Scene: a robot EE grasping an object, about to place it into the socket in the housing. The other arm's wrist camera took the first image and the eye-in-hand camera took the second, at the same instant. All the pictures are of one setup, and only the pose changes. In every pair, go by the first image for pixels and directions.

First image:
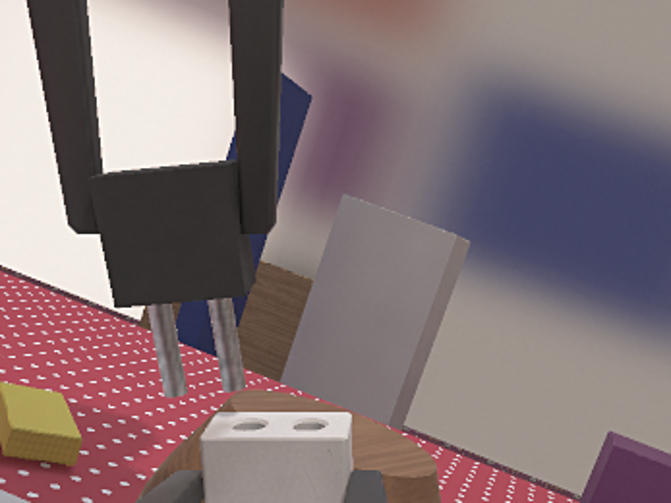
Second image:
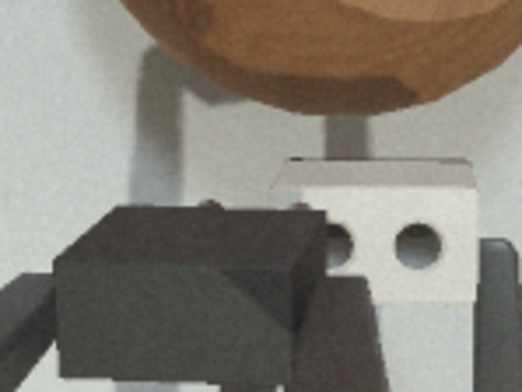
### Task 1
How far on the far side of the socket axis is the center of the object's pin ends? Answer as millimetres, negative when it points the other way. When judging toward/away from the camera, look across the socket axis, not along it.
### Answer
7.9

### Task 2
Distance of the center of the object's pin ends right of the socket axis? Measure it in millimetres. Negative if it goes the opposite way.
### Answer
-14.2

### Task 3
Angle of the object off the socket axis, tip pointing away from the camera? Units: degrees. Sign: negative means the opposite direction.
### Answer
1

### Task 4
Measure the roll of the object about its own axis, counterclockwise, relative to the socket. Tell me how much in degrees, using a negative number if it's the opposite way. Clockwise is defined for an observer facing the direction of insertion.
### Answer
0

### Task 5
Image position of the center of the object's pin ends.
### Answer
[205, 391]

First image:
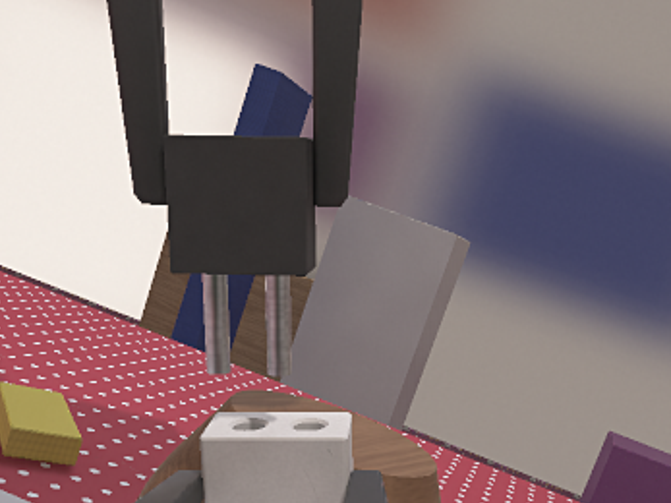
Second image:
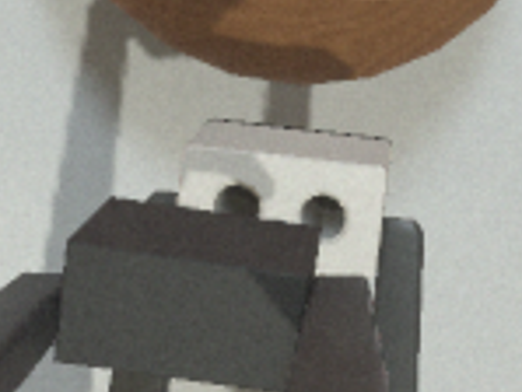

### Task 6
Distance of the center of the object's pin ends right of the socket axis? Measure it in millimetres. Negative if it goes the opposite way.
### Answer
-5.3

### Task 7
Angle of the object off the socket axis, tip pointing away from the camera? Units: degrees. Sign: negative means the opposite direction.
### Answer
-1

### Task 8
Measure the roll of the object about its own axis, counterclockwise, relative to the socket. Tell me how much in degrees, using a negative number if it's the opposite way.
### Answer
-2

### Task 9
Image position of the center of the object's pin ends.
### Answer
[249, 372]

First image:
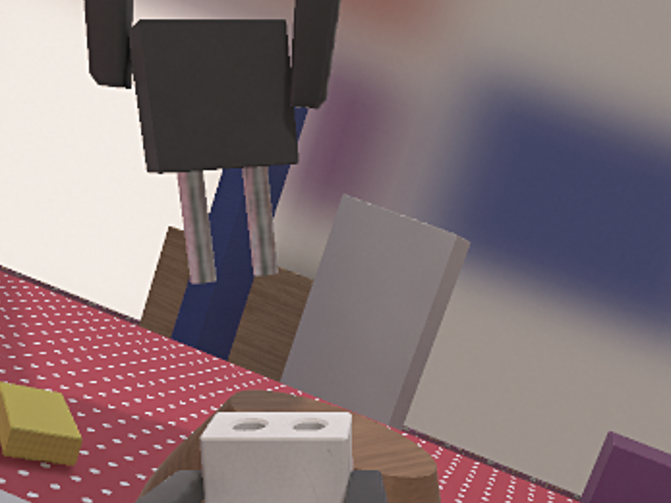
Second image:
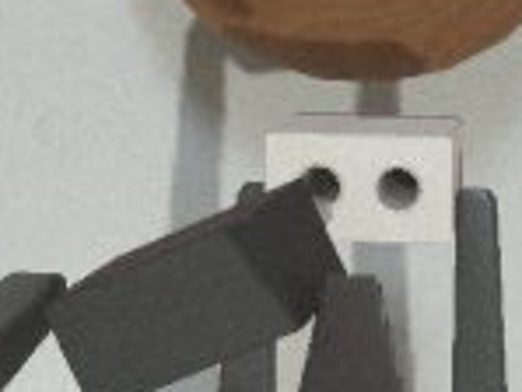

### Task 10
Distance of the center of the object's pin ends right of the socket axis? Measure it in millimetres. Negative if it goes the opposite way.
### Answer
-6.9

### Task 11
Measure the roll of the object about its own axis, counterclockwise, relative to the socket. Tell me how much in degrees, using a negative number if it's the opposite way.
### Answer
25

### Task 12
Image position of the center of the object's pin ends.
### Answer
[235, 277]

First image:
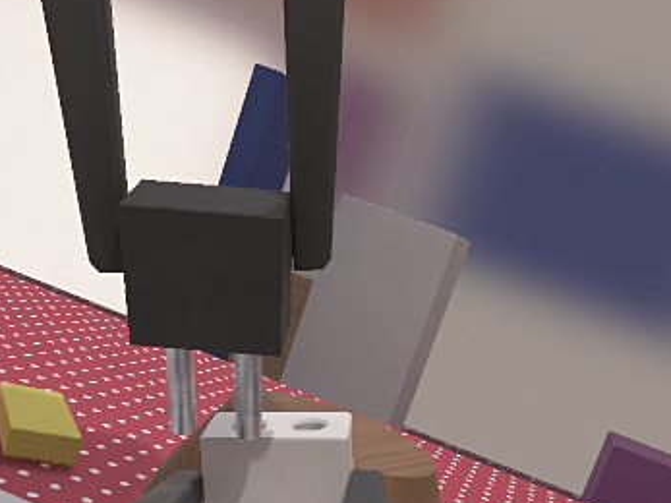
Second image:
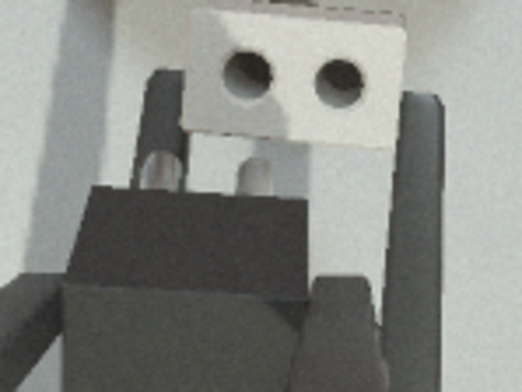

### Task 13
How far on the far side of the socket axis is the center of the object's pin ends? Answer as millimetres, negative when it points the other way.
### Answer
-10.4

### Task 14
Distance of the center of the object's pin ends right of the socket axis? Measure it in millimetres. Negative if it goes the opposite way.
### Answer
-11.8

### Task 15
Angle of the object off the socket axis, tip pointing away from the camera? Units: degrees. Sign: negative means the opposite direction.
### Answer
15

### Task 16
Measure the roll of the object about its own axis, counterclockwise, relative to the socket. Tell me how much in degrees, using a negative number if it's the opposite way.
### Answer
0

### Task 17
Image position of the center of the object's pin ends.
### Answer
[216, 430]
